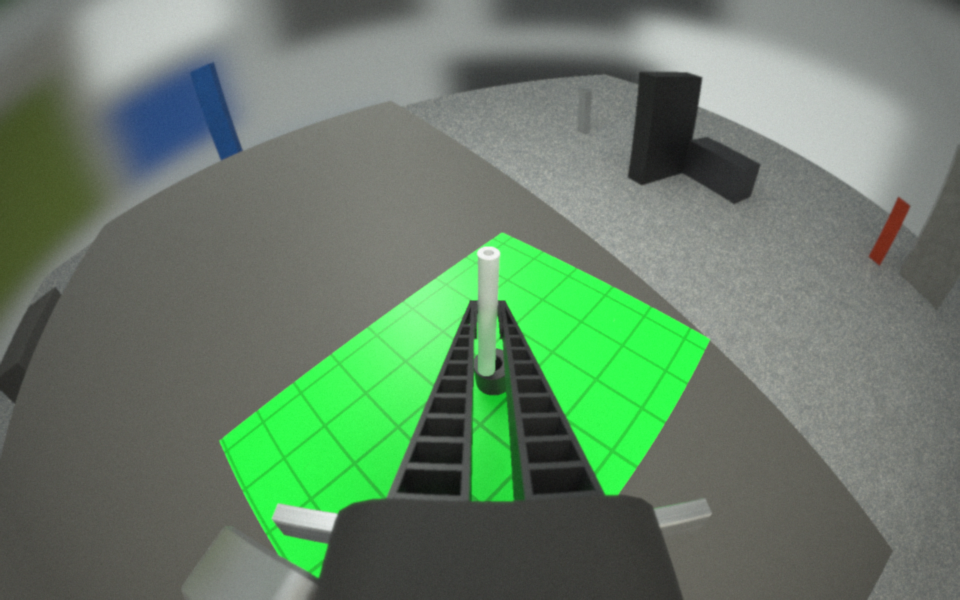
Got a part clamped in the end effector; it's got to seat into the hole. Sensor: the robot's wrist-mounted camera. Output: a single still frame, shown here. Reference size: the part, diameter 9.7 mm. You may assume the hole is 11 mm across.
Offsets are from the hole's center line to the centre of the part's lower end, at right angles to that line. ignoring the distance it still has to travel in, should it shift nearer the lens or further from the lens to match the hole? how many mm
further from the lens, 7 mm

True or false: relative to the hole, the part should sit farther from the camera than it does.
True

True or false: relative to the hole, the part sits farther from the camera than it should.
False

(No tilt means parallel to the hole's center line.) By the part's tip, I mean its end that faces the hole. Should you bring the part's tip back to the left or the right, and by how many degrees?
The right, 5°

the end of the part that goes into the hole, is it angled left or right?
left

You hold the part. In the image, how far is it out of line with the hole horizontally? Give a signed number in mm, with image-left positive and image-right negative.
+4 mm

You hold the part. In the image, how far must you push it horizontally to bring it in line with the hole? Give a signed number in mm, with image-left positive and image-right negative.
-4 mm

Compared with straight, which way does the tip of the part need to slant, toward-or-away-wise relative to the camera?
Away from the camera

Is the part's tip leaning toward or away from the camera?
It's leaning toward the camera.
